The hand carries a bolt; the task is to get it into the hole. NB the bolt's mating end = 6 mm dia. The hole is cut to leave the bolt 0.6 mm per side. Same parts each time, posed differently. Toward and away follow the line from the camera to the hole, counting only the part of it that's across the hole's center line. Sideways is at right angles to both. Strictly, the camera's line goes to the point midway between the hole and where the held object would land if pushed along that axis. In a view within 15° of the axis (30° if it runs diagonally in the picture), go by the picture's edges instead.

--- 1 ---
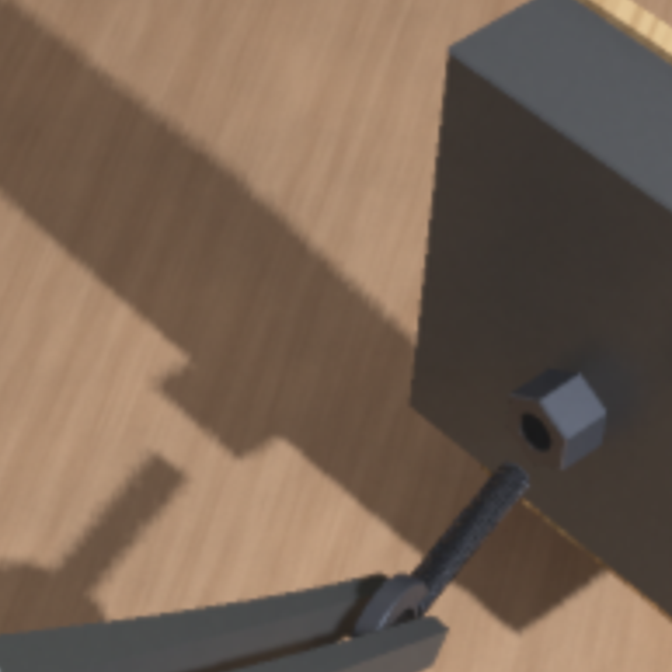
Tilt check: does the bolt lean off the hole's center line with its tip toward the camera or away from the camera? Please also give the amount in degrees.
4 degrees away

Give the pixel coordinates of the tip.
(514, 474)

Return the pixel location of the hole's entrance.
(534, 432)

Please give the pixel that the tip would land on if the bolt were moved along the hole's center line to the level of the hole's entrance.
(554, 448)

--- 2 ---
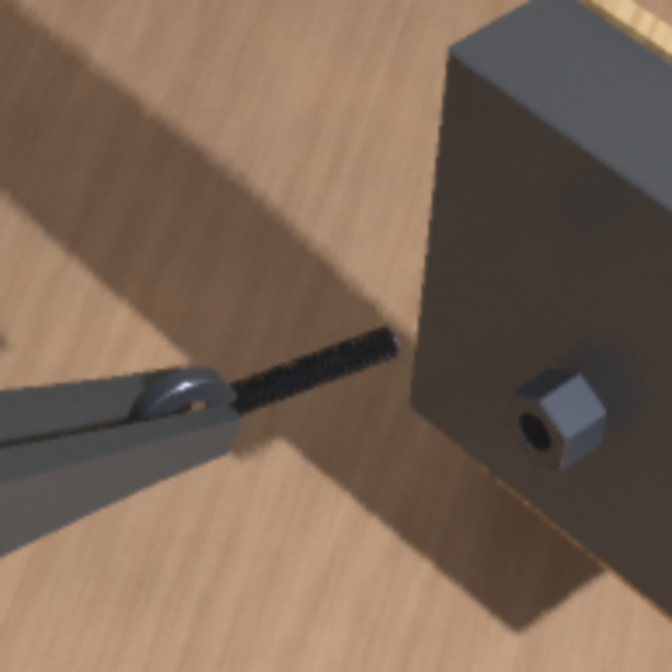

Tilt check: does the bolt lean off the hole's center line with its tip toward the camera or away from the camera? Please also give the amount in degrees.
8 degrees toward

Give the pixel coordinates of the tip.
(391, 341)

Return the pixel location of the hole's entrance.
(534, 432)

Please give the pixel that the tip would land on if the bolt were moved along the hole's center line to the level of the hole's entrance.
(443, 309)

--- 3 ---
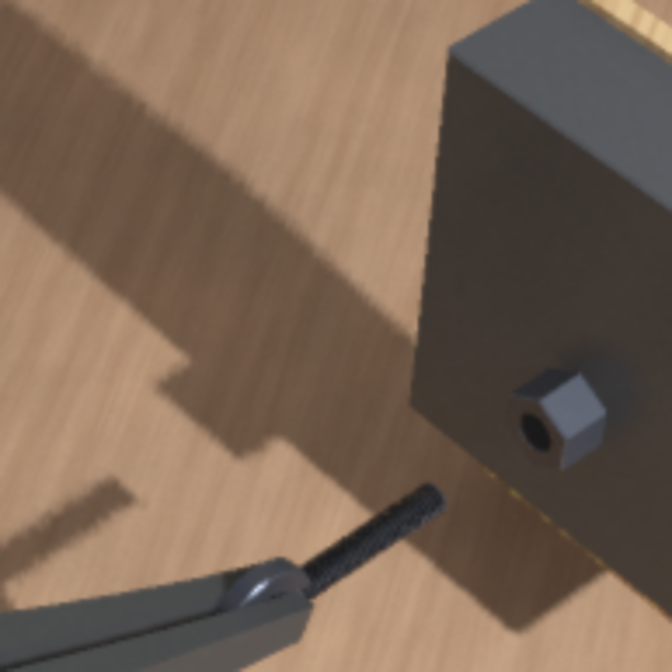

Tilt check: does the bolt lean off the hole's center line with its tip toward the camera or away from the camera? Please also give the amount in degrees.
0 degrees

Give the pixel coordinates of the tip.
(435, 496)

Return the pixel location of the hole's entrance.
(534, 432)

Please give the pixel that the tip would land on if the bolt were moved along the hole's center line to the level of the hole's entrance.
(514, 444)

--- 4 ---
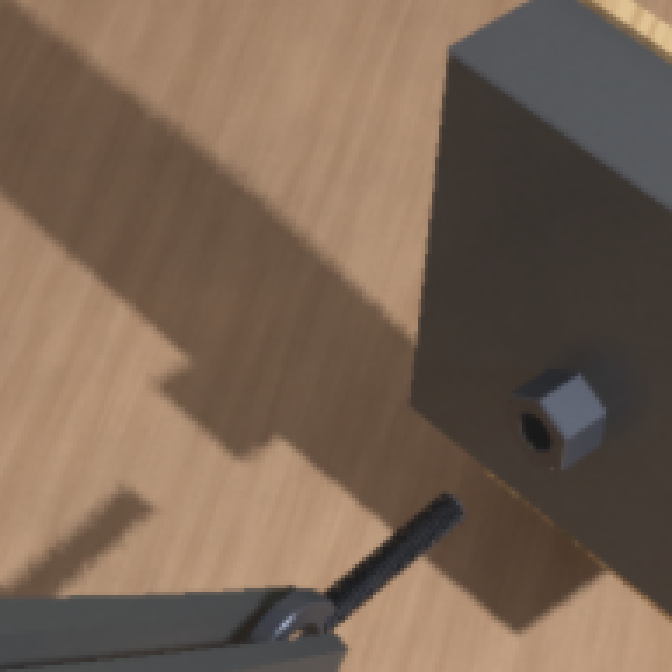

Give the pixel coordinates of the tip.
(453, 506)

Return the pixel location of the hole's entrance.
(534, 432)

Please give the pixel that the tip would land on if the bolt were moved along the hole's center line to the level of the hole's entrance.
(530, 455)

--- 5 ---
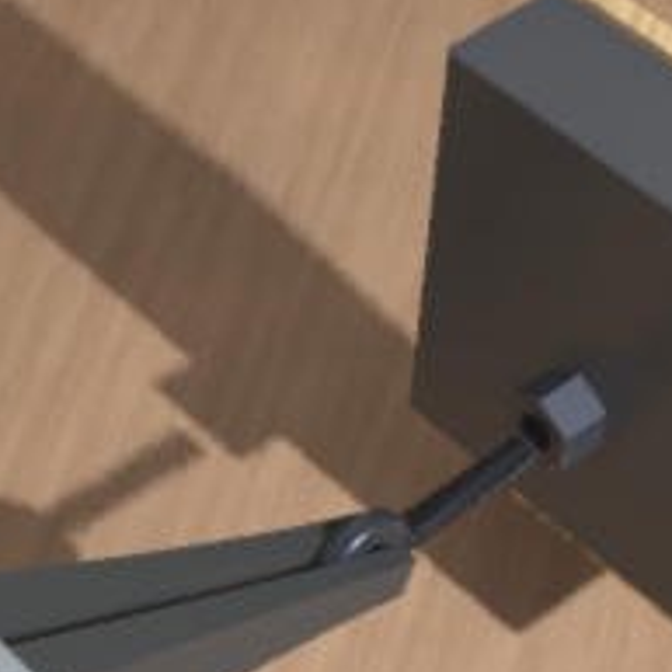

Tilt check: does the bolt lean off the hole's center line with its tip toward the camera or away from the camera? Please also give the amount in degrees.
3 degrees away

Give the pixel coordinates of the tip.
(524, 449)

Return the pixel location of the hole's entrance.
(534, 432)

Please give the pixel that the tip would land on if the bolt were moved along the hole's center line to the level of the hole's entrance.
(535, 441)
